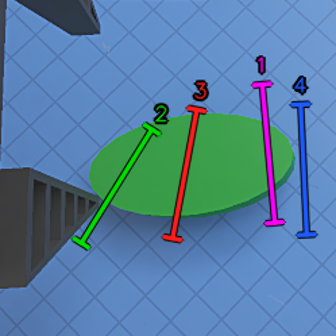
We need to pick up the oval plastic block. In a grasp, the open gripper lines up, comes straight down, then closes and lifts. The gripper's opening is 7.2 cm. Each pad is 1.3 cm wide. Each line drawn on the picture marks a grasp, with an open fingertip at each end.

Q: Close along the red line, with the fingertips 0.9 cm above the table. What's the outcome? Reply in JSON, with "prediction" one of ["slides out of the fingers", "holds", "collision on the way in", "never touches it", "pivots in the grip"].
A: {"prediction": "holds"}
